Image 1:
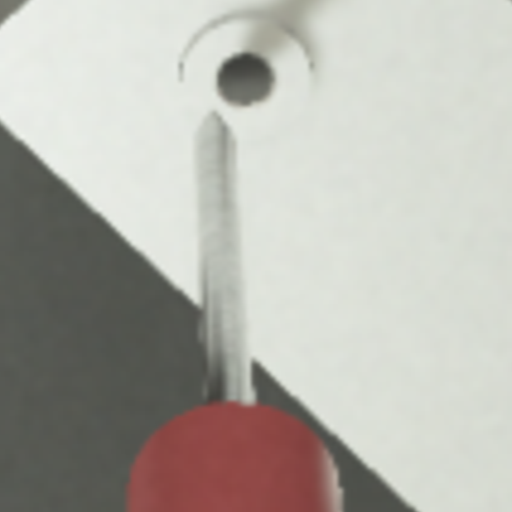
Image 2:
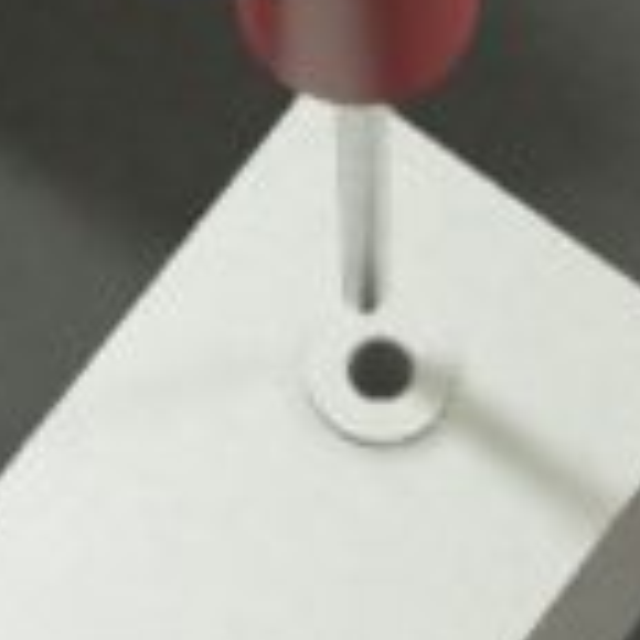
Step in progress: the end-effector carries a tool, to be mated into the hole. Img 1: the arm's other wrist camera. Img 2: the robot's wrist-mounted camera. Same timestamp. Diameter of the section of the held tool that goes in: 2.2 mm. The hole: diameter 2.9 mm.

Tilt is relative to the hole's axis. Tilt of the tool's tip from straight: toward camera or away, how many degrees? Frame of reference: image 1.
Toward, 2°
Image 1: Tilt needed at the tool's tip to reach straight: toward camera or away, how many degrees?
Away, 2°
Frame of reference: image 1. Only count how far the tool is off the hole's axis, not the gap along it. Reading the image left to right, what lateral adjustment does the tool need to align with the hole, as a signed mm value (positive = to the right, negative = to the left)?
+1.9 mm
